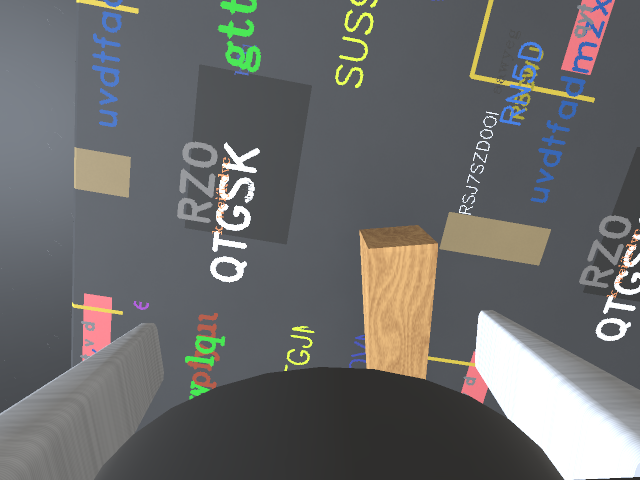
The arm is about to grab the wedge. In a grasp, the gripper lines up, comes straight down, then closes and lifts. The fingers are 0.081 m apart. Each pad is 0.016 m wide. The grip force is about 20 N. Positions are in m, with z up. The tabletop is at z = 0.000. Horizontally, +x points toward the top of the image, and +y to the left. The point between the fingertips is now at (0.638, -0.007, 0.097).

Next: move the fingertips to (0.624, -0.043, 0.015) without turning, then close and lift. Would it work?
Yes
